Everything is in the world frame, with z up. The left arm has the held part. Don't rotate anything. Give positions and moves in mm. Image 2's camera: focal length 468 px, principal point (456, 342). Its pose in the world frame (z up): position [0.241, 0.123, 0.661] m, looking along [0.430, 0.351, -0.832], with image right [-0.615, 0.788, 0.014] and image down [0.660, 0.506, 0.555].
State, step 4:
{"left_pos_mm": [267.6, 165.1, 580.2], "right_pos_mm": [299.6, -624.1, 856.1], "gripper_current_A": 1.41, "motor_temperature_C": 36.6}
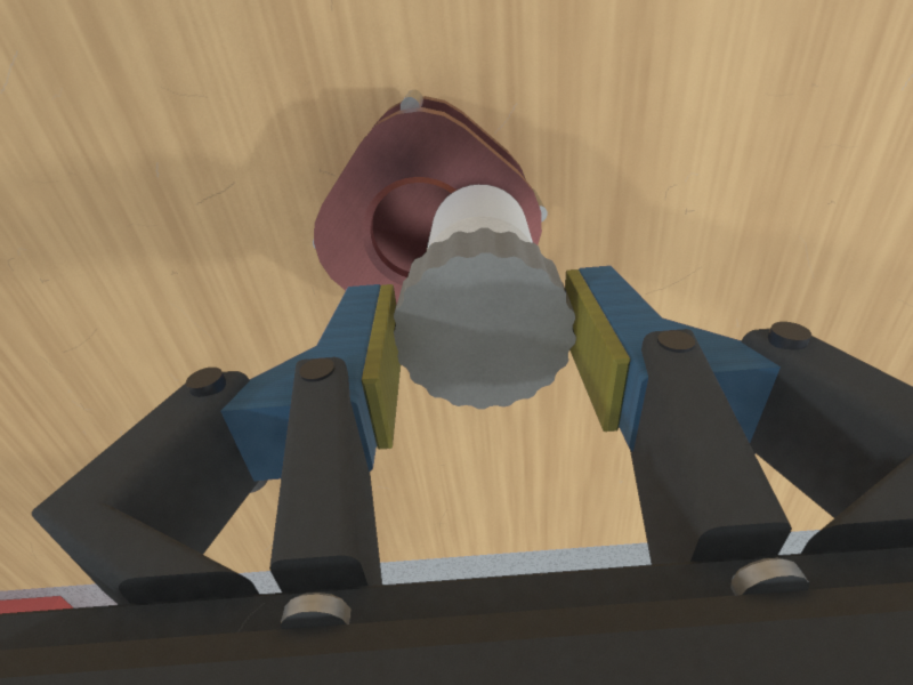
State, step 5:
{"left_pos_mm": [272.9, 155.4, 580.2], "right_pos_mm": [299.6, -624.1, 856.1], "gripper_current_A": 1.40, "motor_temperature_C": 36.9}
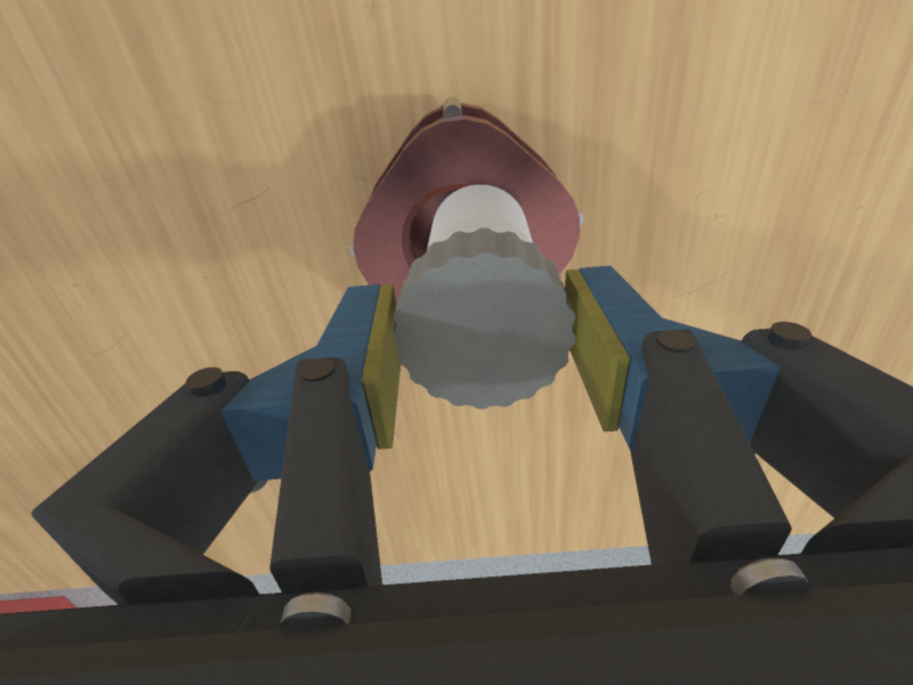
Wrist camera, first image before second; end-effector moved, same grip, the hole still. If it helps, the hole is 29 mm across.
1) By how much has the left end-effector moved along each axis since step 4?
[5.3, -9.7, 0.0]
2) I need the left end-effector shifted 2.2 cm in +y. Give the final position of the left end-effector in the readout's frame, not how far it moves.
[272.9, 177.4, 580.2]
